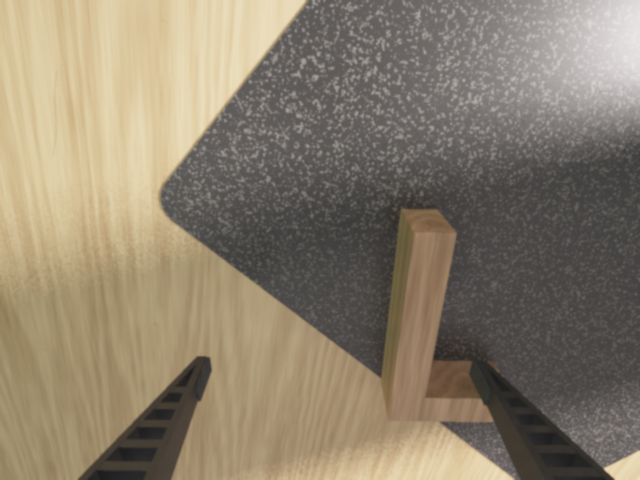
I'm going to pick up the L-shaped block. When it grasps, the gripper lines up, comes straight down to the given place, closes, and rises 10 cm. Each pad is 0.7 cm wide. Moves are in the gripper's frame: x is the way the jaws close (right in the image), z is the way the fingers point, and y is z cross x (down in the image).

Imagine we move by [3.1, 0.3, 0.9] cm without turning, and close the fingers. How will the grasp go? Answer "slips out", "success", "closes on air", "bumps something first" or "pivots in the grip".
success

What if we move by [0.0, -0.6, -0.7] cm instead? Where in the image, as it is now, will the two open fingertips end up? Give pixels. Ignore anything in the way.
[204, 364] and [480, 368]

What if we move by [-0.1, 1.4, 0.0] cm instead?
[212, 388] and [461, 392]
